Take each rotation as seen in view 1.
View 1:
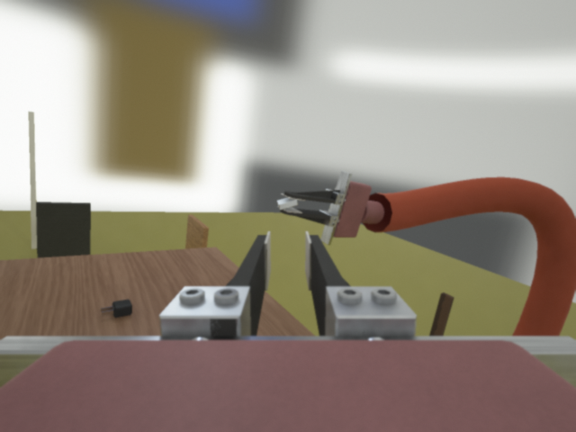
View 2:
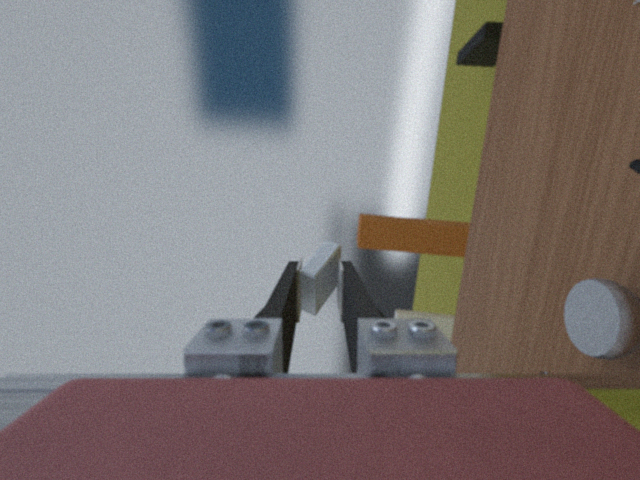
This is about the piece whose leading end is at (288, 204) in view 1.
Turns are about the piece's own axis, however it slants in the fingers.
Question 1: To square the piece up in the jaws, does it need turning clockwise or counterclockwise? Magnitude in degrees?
29° clockwise

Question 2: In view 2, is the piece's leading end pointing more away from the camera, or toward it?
Away
